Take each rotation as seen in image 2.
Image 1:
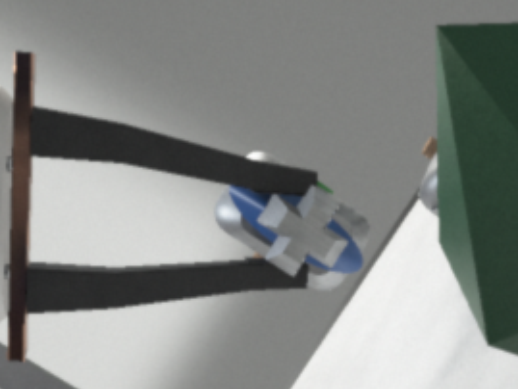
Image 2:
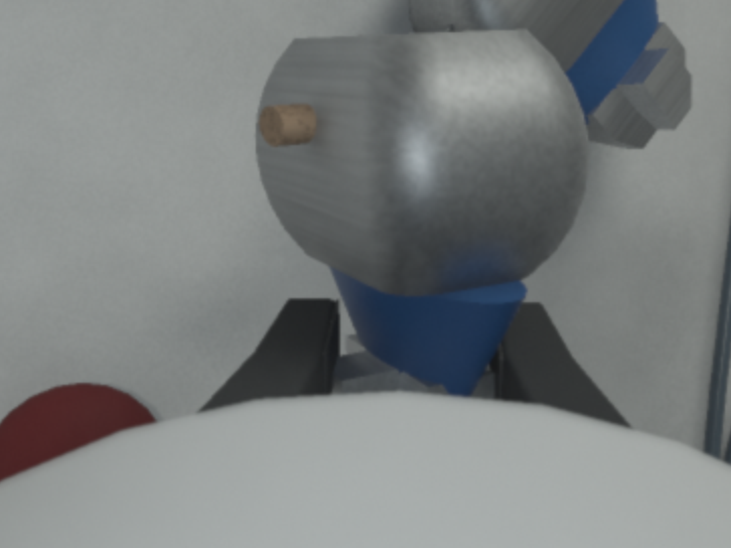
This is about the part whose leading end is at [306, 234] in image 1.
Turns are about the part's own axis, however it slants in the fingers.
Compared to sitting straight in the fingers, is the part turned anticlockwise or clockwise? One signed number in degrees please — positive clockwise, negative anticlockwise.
-27.9

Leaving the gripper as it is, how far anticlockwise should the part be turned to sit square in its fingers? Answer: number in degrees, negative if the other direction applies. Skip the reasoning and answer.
-27.9
